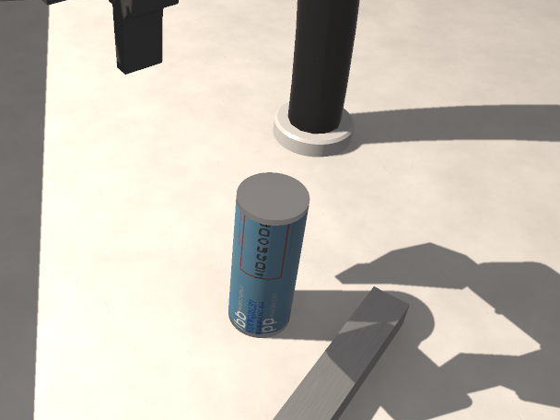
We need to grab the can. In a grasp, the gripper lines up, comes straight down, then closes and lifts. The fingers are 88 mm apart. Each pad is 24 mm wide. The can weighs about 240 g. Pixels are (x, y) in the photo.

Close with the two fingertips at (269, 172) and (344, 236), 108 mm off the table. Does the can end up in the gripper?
No.
